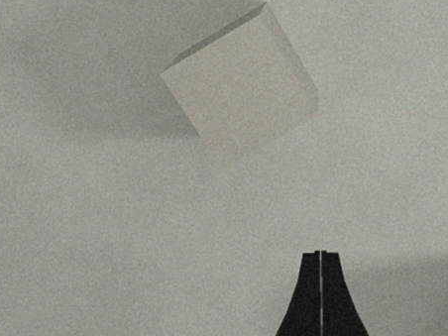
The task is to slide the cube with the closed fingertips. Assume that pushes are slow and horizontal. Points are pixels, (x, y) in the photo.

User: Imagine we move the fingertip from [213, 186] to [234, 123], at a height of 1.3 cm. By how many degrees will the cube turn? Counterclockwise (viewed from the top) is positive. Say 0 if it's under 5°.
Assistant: 0
